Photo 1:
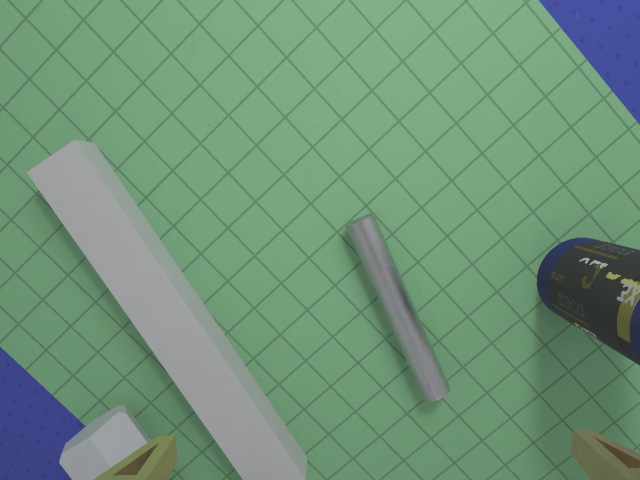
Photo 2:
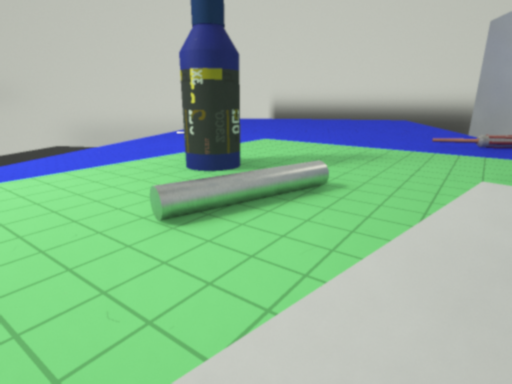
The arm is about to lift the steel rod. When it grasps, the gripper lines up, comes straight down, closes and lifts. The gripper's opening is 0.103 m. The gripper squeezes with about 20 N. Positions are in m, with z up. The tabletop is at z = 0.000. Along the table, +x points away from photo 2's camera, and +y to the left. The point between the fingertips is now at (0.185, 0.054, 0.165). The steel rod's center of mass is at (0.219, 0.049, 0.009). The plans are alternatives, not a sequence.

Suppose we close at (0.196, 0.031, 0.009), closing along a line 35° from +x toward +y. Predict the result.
It's held firmly, and lifts cleanly.

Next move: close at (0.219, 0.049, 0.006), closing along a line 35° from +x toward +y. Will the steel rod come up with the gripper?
Yes.

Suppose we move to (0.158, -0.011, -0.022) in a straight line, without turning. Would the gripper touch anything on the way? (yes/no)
yes

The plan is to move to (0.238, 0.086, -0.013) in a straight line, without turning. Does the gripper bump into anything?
Yes
